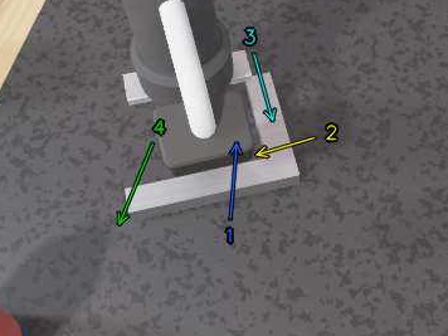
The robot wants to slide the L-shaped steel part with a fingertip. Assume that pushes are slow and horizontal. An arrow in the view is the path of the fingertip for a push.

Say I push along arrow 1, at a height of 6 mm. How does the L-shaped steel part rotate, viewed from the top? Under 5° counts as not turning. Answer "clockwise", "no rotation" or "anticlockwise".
no rotation
